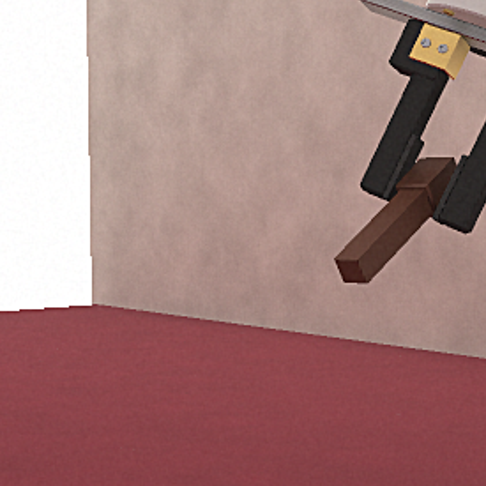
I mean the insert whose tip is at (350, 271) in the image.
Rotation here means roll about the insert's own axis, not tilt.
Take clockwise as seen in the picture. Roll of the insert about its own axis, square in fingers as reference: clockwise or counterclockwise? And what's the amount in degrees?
counterclockwise, 28°
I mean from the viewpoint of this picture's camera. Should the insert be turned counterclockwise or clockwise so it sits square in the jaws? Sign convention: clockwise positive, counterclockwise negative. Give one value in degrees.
28
